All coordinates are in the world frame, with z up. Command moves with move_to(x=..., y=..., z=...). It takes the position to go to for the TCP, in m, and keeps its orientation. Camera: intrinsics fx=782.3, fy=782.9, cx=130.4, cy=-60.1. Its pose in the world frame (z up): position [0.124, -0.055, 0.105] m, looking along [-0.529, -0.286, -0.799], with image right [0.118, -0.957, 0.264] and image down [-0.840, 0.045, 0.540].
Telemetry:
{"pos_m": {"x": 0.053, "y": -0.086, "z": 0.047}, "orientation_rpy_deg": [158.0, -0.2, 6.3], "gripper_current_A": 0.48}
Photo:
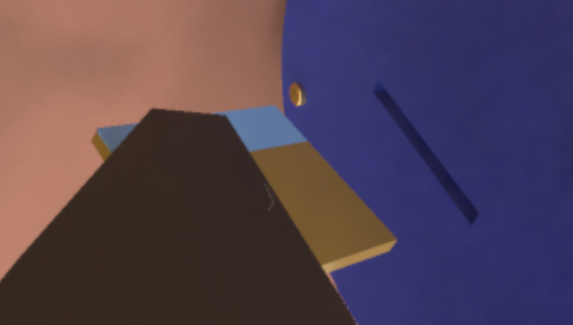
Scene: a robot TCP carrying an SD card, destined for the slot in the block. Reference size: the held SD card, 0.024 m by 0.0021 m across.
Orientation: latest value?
[158.0, -0.2, 6.3]
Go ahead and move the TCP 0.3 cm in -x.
move_to(x=0.050, y=-0.086, z=0.047)
